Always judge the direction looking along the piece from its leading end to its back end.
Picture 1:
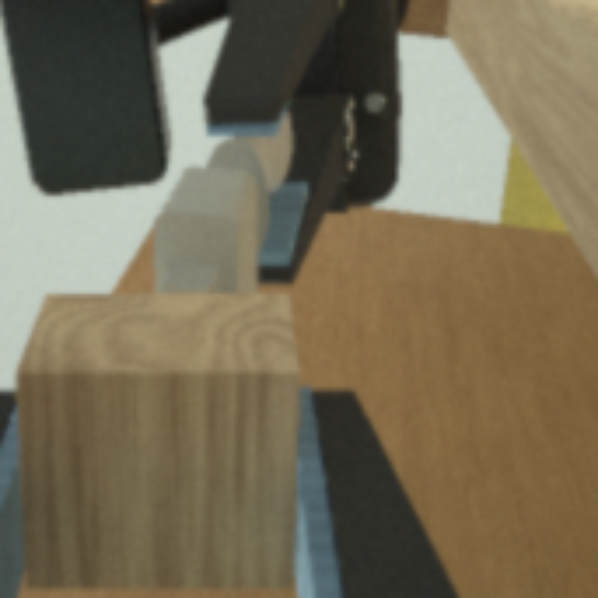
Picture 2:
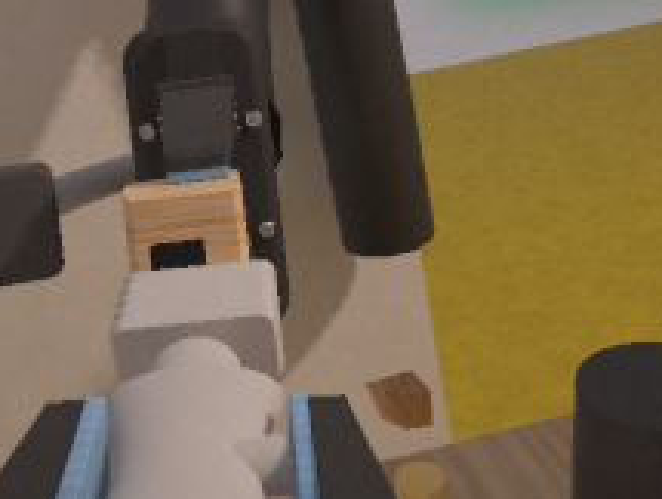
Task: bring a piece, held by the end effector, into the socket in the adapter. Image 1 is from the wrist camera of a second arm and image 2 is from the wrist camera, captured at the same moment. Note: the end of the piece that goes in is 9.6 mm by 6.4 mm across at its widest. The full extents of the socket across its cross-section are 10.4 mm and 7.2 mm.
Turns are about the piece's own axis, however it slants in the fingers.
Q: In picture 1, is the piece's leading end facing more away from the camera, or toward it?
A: toward
